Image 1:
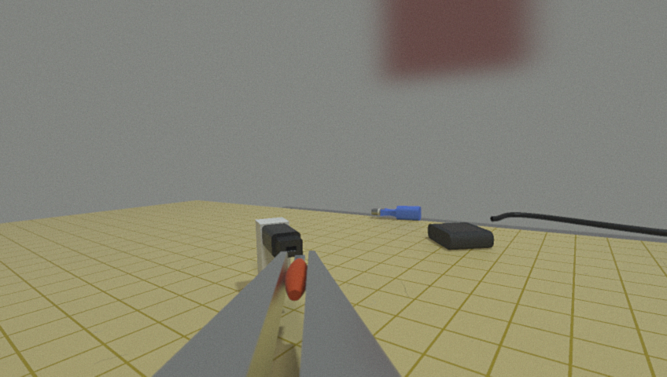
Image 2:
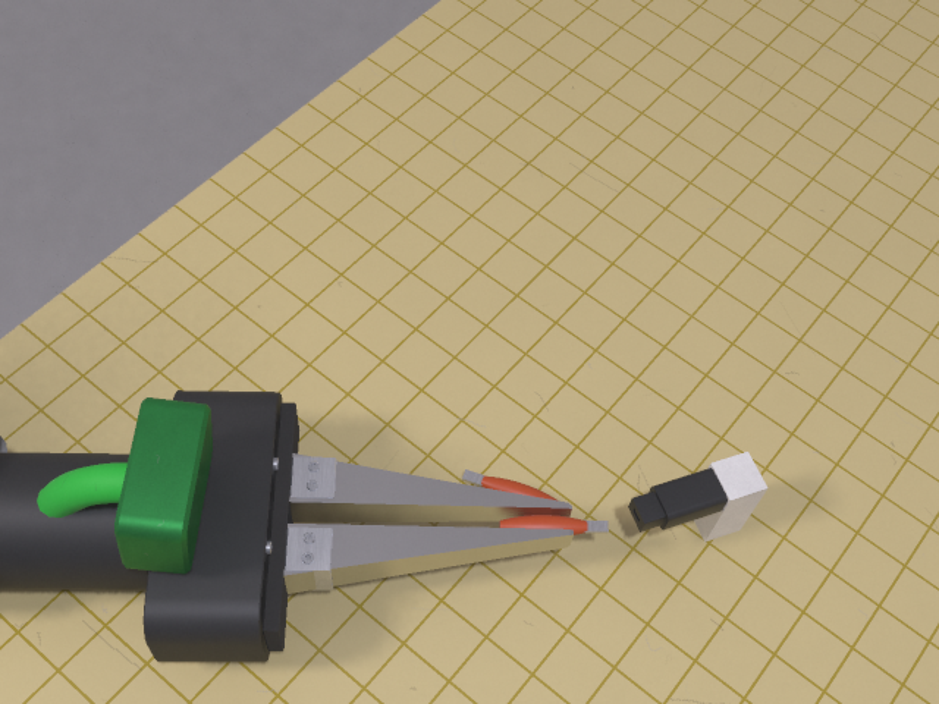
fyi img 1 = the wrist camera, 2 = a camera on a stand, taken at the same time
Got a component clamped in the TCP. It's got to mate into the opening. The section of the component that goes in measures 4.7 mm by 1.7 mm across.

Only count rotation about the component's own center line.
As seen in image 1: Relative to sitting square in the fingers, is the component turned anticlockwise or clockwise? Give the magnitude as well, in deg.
0°
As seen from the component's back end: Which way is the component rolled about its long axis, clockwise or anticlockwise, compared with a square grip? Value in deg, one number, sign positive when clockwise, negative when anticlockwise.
0
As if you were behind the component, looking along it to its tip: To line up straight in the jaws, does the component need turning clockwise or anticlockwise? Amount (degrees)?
0°
